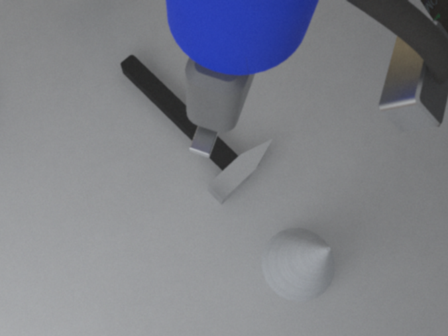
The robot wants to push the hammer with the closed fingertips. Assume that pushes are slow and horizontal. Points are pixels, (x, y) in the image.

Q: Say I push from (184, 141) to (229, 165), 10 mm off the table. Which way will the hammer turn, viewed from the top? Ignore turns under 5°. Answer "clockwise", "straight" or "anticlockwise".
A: clockwise
